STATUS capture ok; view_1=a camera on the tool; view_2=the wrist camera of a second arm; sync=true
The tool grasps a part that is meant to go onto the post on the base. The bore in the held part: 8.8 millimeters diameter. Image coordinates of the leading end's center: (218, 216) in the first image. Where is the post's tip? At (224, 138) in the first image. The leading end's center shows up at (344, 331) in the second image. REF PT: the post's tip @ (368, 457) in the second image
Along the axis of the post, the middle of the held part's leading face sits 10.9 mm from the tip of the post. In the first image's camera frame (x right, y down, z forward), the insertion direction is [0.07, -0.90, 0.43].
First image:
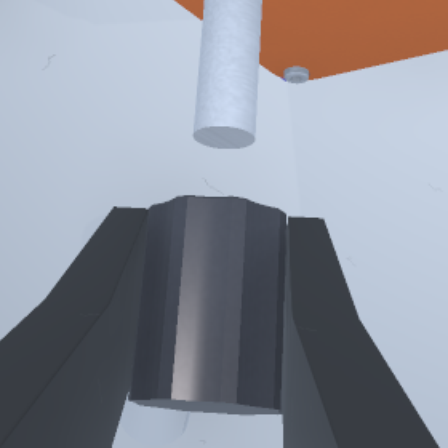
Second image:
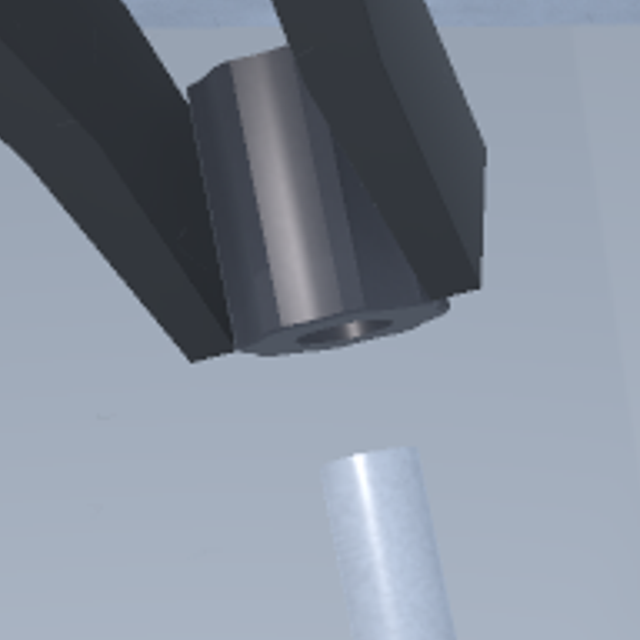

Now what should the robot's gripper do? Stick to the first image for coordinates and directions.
It's lined up and straight, so guide it straight on.
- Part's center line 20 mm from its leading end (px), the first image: (208, 377)
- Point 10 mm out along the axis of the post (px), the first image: (219, 209)
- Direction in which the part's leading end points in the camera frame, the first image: [0.07, -0.90, 0.43]
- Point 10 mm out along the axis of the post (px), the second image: (345, 342)
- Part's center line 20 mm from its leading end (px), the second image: (299, 108)
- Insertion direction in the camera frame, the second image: [0.20, 0.96, -0.20]
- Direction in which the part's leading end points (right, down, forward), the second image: [0.20, 0.96, -0.20]
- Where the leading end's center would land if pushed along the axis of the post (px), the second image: (369, 457)
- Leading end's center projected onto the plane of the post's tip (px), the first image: (223, 138)
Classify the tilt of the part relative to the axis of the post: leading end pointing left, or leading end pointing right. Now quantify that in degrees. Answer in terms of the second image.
0 degrees
